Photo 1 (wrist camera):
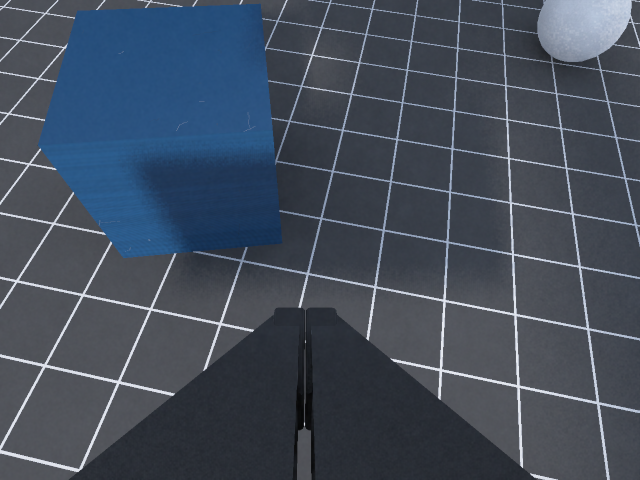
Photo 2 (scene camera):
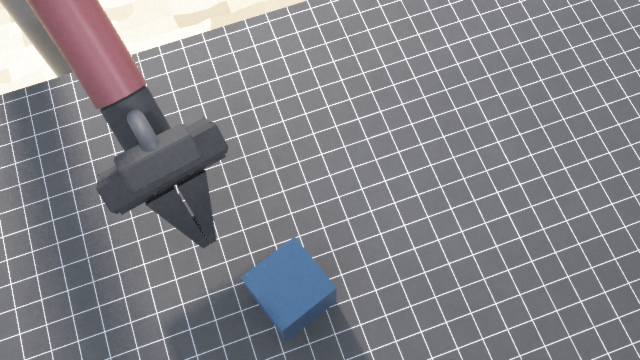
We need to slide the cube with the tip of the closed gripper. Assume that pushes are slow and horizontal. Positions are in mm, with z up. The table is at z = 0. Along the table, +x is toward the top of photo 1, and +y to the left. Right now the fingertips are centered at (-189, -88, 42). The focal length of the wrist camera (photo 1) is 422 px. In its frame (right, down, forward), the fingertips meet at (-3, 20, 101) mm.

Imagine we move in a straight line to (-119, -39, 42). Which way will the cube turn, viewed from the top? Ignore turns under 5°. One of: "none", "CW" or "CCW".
CW

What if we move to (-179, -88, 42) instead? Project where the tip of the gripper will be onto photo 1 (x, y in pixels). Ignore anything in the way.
(306, 285)
